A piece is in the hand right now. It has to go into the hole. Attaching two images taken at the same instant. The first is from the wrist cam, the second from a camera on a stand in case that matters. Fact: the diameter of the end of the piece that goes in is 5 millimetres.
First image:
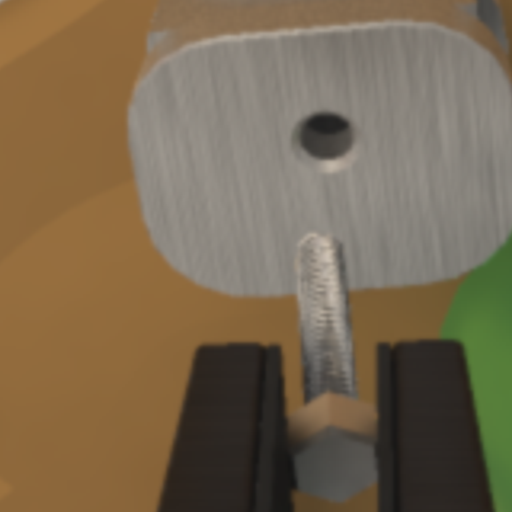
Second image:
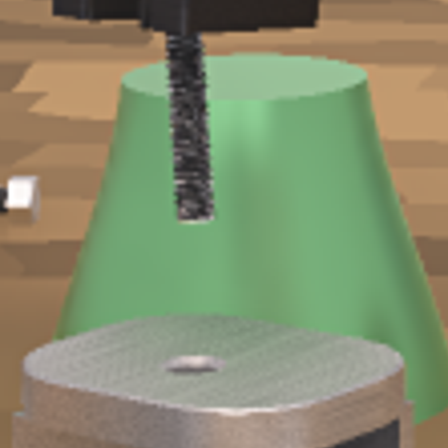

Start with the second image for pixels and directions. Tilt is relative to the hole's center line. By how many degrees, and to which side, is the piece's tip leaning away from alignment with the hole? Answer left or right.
3 degrees, right

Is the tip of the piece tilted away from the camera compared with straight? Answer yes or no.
no

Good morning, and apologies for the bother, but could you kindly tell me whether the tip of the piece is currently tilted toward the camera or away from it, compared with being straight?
Toward

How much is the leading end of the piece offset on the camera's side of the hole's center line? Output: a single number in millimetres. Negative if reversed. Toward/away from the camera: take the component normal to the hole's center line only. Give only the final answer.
-0.4
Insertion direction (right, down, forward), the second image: [0.00, 0.99, 0.15]
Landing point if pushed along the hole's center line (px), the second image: [198, 363]
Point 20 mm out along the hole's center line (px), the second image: [189, 205]
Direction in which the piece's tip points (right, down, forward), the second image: [0.05, 0.99, 0.09]
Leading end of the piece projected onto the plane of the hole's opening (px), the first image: [325, 147]
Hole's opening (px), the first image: [326, 141]
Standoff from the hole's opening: 18.2 mm
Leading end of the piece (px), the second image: [195, 219]
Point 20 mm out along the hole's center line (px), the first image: [321, 256]
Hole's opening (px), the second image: [193, 364]
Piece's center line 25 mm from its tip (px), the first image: [333, 440]
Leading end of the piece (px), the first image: [319, 251]

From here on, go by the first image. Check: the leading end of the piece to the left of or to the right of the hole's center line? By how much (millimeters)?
Left, 0.2 mm
